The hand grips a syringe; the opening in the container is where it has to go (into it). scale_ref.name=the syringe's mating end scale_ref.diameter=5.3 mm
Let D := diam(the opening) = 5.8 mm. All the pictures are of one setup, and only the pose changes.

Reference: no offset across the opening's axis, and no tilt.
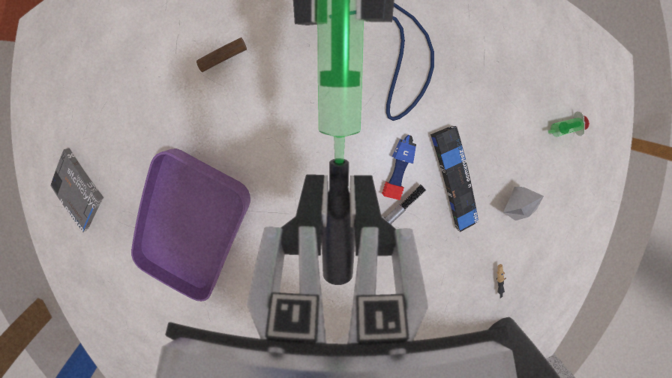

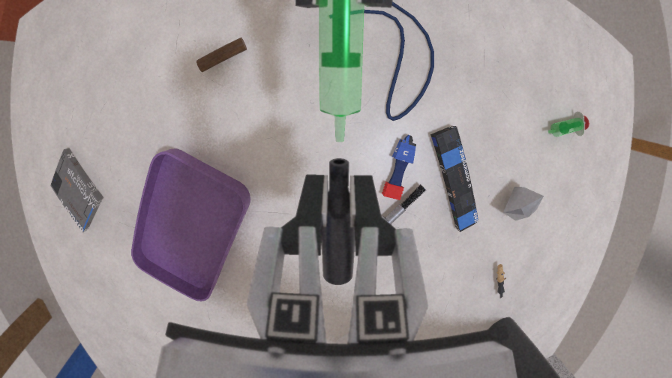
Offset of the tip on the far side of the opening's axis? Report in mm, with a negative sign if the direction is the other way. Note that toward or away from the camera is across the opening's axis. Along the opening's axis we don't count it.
7
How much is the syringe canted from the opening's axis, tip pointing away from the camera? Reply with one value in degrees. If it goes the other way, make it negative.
3
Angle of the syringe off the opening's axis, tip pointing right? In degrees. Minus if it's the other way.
0
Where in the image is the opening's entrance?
(339, 161)
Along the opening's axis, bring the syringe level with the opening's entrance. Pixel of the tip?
(339, 156)

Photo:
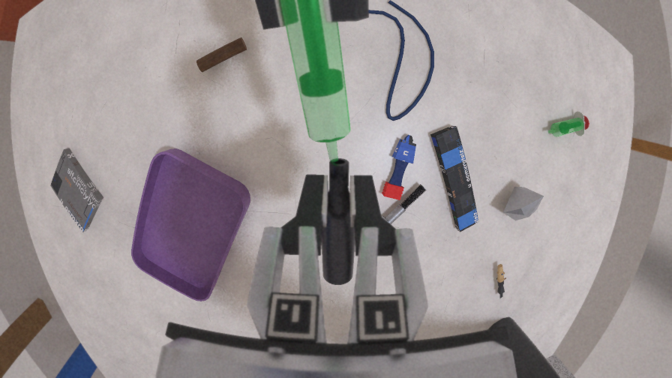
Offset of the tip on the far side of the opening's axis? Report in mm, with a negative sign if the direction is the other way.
2
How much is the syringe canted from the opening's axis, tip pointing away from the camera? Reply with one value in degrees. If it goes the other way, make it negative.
14
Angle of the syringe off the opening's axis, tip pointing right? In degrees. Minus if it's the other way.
7
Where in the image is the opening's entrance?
(339, 161)
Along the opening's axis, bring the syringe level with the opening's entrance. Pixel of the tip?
(333, 160)

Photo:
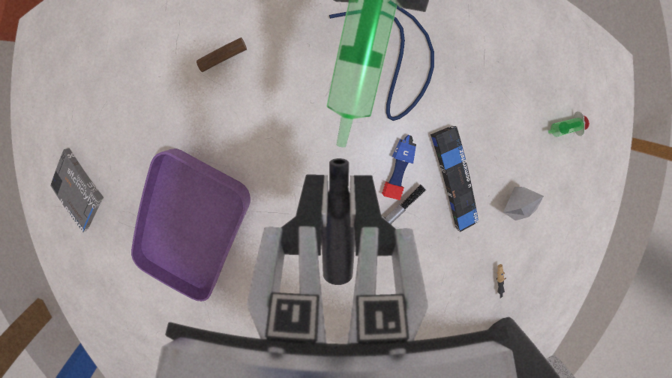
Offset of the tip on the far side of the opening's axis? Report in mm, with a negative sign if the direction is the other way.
-7
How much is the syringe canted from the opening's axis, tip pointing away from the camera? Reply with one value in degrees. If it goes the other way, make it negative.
-4
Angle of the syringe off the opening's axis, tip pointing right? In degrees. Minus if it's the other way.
-11
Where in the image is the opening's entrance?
(339, 161)
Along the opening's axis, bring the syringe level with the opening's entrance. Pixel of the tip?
(340, 167)

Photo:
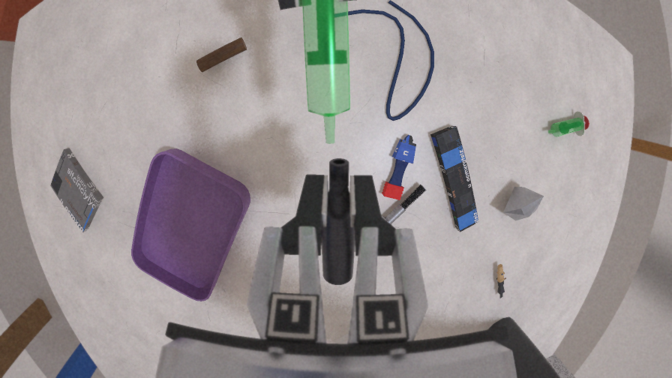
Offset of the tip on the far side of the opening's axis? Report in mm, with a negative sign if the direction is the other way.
2
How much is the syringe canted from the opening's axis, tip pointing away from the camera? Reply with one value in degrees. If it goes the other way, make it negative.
-2
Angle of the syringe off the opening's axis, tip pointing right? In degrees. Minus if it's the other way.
2
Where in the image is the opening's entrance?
(339, 161)
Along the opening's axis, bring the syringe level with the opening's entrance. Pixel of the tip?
(330, 160)

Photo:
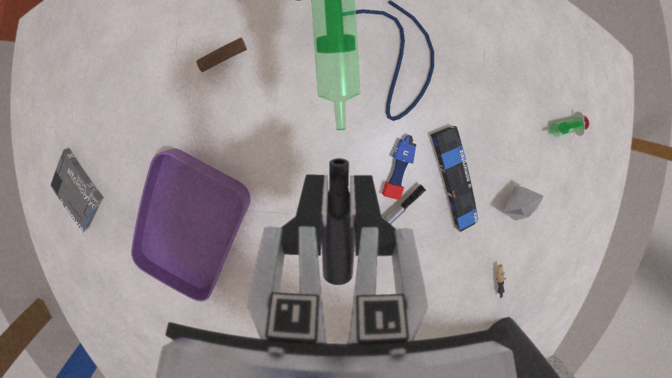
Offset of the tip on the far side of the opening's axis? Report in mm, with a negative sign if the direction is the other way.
1
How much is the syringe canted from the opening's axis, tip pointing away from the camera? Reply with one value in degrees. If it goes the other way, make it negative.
-7
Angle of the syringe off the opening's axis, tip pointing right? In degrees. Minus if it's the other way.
4
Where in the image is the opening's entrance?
(339, 161)
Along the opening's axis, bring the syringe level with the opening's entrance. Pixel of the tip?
(340, 160)

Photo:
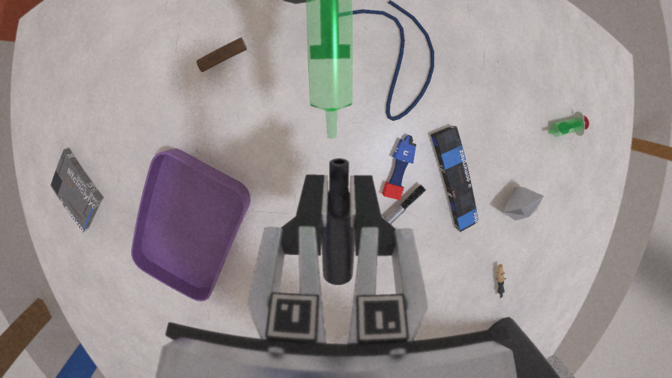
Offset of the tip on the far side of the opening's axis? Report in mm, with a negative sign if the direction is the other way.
2
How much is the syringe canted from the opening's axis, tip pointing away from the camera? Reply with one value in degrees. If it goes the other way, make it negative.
0
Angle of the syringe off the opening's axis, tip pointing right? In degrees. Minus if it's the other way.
1
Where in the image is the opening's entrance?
(339, 161)
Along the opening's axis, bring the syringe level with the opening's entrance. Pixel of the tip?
(332, 160)

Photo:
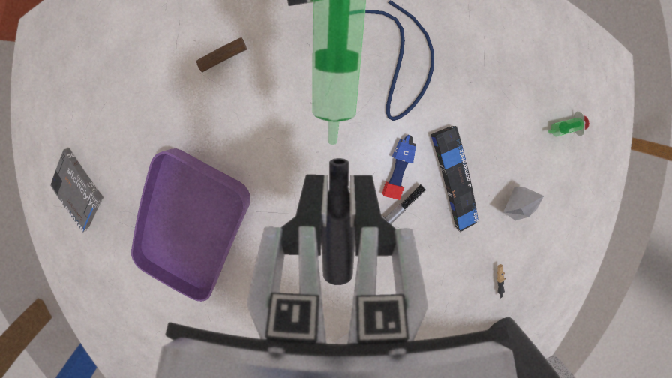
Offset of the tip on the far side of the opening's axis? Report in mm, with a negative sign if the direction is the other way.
1
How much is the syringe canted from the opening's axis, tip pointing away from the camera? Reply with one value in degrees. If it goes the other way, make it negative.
13
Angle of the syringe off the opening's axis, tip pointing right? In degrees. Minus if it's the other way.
-2
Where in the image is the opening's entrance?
(339, 161)
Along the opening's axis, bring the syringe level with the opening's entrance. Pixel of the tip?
(332, 160)
